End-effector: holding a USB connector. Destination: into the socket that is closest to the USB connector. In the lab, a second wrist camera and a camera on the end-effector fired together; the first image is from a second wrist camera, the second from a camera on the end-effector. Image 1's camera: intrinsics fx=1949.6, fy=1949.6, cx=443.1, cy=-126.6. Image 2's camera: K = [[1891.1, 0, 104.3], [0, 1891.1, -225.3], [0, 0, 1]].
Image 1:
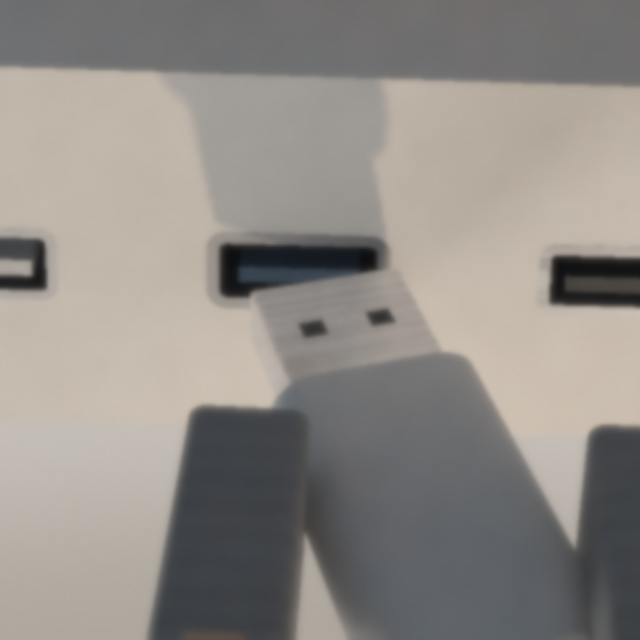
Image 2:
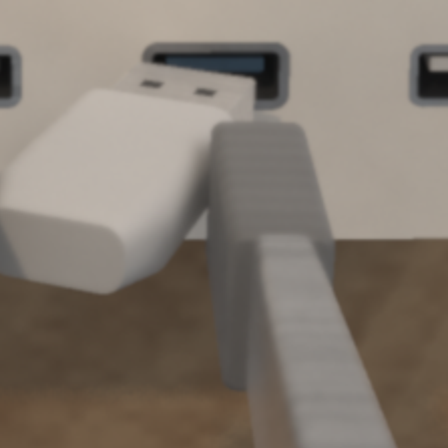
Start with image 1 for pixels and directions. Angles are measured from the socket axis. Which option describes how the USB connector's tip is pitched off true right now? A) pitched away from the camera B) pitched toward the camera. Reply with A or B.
B
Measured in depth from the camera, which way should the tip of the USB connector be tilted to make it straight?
Away from the camera
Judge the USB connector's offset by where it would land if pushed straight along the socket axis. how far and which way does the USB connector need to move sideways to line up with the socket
2 mm left
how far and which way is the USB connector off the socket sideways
2 mm right
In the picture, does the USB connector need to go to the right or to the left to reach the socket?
It needs to go to the left.
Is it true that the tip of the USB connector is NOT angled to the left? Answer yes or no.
no
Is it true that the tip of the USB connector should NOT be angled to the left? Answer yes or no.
yes
